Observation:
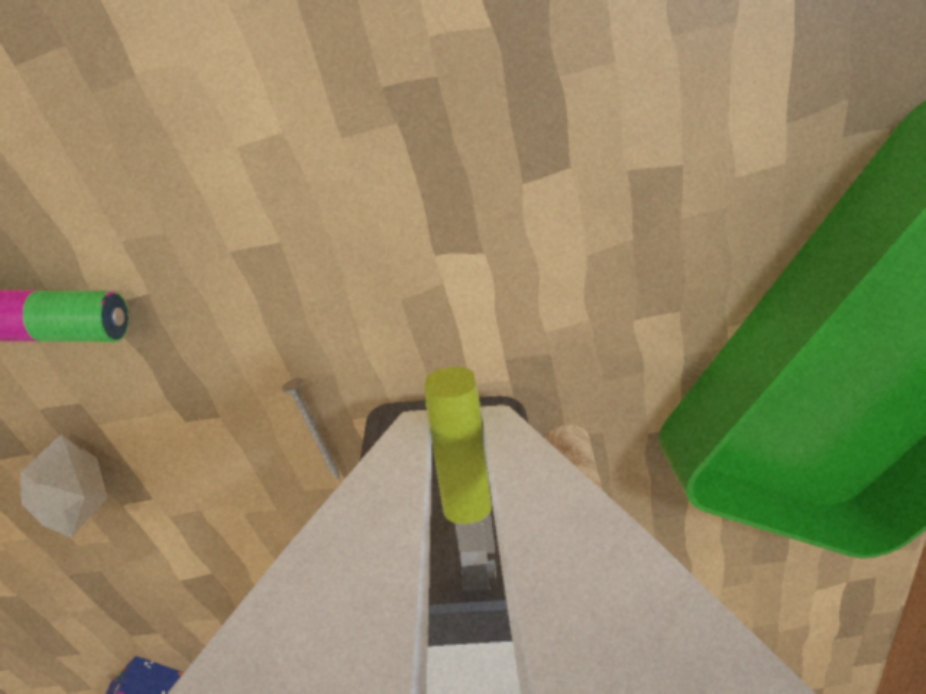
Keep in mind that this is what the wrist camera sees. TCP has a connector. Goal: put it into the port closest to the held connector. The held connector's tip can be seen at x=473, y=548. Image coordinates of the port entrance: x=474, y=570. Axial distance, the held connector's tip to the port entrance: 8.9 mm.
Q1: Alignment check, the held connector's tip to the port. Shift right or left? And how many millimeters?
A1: 0 mm
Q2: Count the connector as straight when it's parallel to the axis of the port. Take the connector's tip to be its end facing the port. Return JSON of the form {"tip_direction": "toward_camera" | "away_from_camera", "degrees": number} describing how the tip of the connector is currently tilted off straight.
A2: {"tip_direction": "toward_camera", "degrees": 6}
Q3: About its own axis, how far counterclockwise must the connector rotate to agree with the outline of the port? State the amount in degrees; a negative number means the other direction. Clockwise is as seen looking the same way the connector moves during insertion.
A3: 0
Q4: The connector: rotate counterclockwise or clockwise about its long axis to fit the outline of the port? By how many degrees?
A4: 0 degrees
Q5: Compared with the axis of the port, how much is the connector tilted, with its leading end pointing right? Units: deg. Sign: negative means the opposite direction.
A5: 4
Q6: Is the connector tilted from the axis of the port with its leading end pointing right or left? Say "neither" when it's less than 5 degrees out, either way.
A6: neither
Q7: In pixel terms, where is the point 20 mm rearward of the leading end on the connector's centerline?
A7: x=464, y=487
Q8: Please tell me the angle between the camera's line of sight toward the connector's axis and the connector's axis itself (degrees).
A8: 45 degrees
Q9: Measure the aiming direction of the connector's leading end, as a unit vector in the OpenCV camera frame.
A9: [0.12, 0.89, 0.44]
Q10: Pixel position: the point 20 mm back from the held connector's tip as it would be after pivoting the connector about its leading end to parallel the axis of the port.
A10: x=470, y=493
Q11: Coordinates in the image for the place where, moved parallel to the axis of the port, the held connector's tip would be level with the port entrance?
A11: x=474, y=570
